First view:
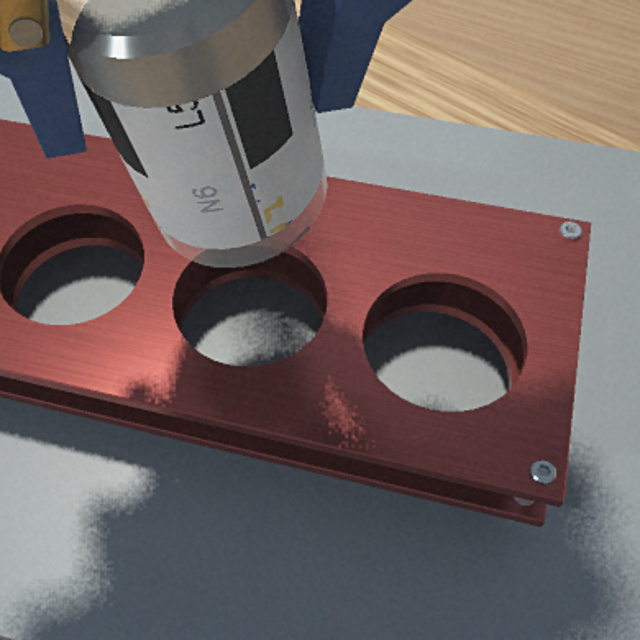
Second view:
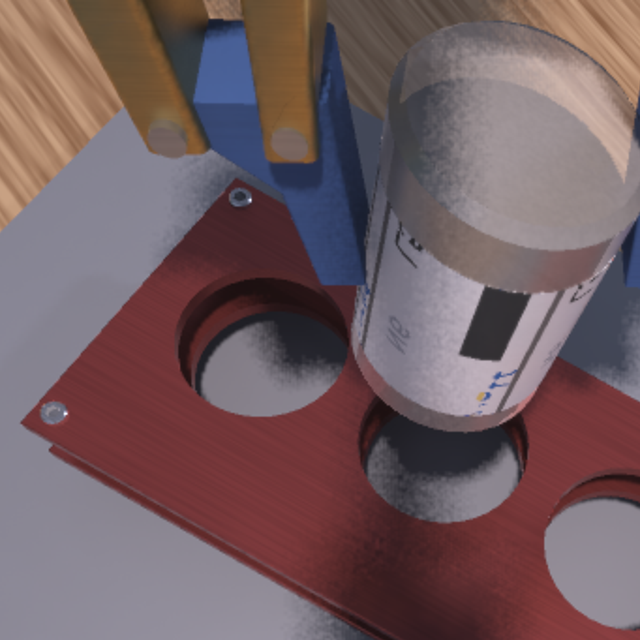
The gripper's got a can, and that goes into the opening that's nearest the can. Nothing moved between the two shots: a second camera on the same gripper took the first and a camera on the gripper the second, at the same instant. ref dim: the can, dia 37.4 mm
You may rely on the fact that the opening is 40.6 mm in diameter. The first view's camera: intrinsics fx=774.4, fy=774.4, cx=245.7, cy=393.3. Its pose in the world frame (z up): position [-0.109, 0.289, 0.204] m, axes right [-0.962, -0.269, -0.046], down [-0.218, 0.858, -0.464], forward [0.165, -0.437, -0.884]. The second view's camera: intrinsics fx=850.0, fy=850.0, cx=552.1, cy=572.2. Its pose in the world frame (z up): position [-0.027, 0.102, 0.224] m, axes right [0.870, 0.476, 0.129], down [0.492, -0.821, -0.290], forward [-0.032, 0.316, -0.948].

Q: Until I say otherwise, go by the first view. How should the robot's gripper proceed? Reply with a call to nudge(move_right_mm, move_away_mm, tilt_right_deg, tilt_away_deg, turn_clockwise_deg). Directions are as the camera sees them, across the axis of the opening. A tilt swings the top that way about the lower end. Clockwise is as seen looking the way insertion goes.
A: nudge(0.1, 1.3, 10, 2, 0)
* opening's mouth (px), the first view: (249, 298)
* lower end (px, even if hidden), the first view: (241, 199)
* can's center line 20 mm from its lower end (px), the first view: (218, 133)
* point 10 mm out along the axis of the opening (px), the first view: (247, 275)
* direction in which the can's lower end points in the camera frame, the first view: [0.21, 0.41, 0.89]
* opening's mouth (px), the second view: (444, 442)
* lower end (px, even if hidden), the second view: (448, 349)
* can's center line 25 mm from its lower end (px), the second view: (476, 271)
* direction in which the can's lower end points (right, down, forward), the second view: [-0.30, 0.29, 0.91]
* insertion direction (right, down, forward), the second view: [-0.13, 0.29, 0.95]
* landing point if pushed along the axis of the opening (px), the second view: (446, 438)
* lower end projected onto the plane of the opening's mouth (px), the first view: (249, 303)
